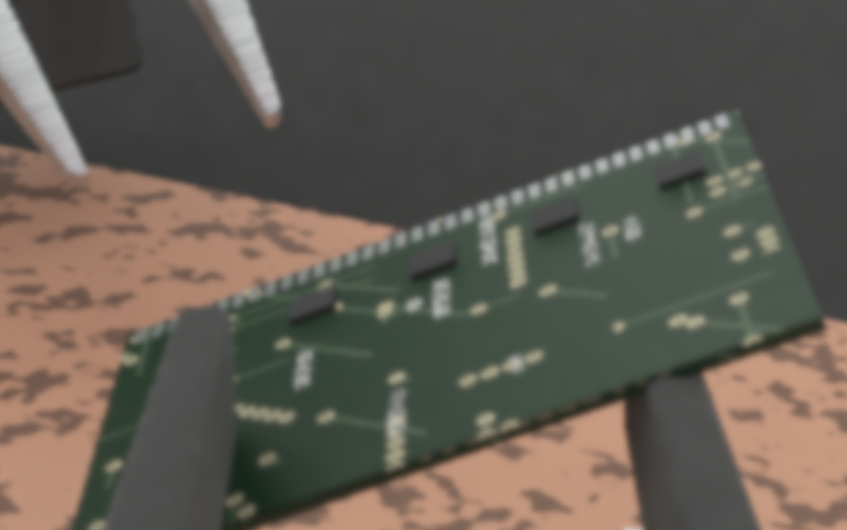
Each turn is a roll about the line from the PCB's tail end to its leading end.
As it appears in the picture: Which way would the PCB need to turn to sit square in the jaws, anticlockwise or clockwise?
clockwise
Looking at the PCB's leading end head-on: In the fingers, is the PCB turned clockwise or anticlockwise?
clockwise
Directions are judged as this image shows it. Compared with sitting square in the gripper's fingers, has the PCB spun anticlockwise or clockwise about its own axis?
anticlockwise
